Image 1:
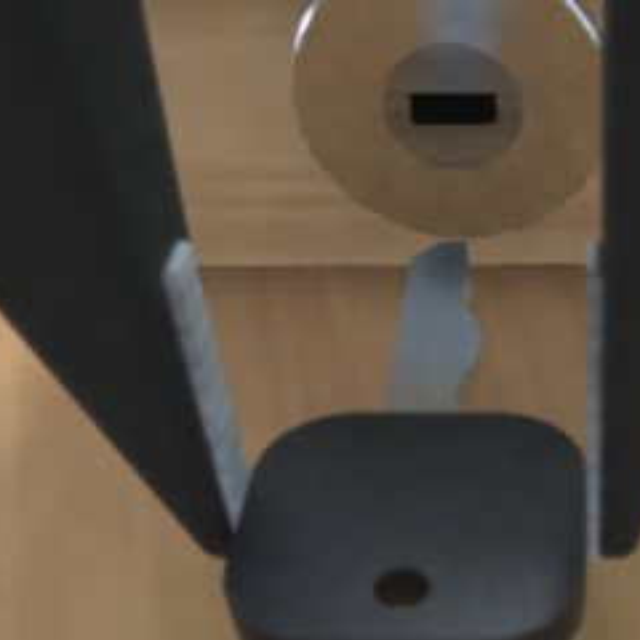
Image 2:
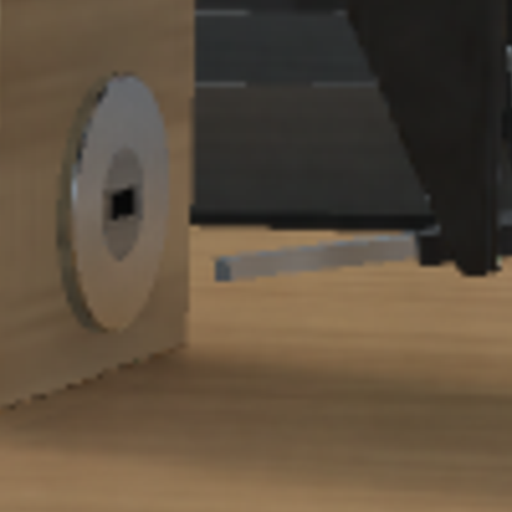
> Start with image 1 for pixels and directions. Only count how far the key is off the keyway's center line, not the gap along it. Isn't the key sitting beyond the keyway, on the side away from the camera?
Yes
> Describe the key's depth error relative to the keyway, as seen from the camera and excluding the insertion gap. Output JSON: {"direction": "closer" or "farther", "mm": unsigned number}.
{"direction": "farther", "mm": 7.0}
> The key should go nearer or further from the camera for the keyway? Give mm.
Nearer, 7.0 mm.
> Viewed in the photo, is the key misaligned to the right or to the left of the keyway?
Right
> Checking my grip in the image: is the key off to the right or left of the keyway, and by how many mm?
Right, 1.4 mm
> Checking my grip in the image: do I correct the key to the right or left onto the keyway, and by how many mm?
Left, 1.4 mm
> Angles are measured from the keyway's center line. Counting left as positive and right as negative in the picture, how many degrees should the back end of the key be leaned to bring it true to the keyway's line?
-2°
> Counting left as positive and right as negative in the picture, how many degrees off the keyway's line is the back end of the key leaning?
2°
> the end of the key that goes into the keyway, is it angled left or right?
right
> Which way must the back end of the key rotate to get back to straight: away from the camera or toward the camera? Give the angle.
Away from the camera, 10°
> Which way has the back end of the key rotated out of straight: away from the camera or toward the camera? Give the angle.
Toward the camera, 10°
